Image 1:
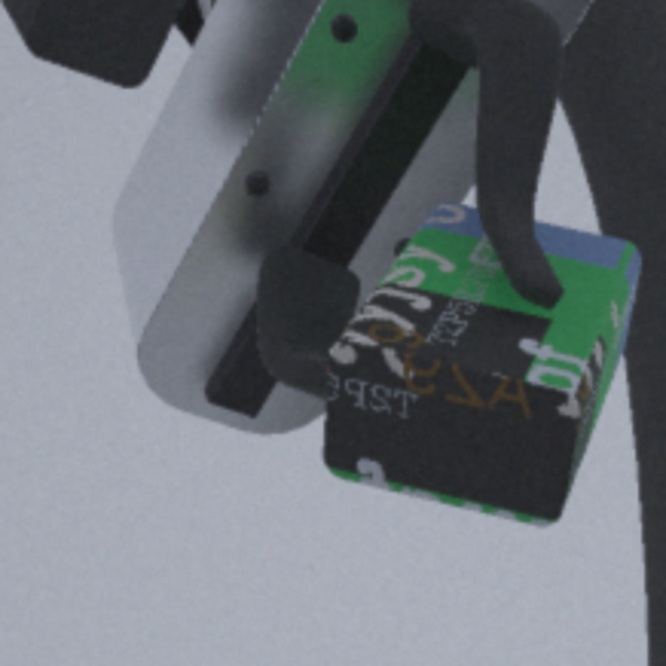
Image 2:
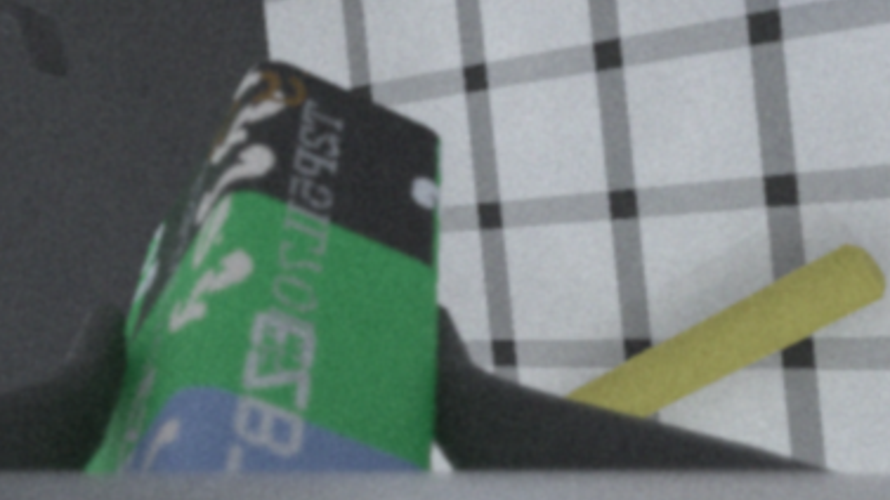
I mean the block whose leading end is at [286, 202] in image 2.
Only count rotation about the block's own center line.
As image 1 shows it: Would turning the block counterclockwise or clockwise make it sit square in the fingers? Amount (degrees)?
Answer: 25° clockwise
